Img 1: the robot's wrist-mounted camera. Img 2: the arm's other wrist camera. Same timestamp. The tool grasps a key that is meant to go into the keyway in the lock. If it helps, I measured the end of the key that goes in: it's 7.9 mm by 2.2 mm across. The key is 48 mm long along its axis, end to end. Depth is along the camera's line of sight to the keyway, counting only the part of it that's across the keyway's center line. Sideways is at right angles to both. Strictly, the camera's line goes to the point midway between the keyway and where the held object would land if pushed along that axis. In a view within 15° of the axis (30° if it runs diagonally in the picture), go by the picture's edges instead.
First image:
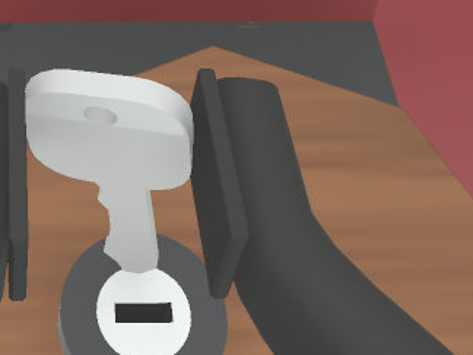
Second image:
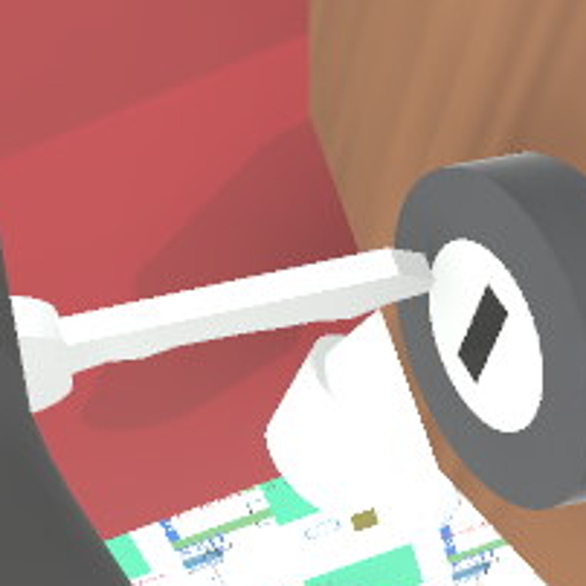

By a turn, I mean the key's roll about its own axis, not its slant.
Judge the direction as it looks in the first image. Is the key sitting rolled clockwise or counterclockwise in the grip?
clockwise
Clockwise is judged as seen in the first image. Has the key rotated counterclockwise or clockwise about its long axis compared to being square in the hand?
clockwise
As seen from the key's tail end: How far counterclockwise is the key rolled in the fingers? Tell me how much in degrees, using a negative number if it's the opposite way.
-15
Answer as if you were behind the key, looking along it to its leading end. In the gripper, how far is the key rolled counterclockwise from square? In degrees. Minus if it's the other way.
-15
